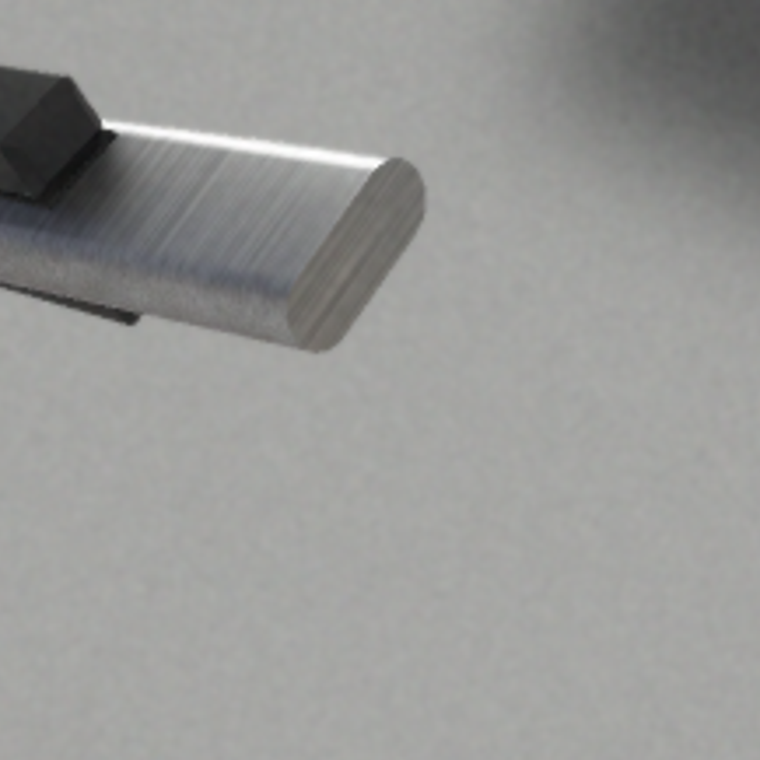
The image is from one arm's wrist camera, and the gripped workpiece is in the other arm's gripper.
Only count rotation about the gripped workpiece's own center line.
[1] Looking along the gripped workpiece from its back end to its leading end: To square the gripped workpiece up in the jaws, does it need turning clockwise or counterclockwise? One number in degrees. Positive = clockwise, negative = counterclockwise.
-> -4.9
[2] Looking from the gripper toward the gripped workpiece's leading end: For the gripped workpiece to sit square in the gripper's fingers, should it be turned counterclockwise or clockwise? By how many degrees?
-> 4.9° counterclockwise
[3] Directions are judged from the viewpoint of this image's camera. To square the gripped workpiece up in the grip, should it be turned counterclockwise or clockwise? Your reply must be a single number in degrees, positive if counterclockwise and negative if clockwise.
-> -4.9
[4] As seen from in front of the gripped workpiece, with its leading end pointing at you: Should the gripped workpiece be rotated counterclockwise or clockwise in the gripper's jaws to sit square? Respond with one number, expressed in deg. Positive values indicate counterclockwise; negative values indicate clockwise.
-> -4.9
